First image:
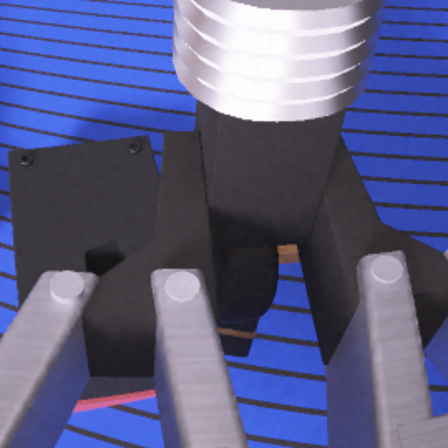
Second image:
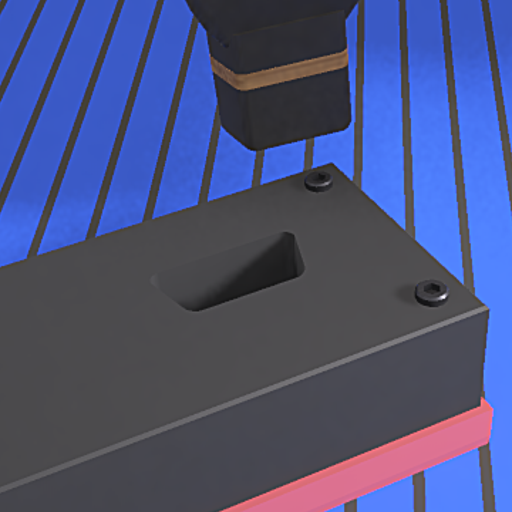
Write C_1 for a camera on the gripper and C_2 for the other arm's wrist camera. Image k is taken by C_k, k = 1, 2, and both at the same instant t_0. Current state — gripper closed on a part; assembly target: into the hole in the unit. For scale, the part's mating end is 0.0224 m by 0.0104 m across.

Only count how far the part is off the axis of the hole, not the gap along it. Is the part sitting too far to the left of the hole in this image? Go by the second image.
No
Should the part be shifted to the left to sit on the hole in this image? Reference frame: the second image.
Yes
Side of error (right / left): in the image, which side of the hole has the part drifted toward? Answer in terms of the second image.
Right
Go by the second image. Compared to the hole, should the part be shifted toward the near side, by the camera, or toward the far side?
Toward the near side, 30 mm.
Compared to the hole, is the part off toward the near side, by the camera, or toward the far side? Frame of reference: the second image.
Toward the far side, 30 mm.
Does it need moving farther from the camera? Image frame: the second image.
No.
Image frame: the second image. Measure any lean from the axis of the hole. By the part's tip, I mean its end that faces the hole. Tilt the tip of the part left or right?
Left
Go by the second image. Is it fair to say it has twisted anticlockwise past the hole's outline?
No
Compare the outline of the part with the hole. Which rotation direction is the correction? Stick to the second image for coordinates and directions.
Counterclockwise
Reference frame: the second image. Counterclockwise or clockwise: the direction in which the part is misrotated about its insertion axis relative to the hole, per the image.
clockwise
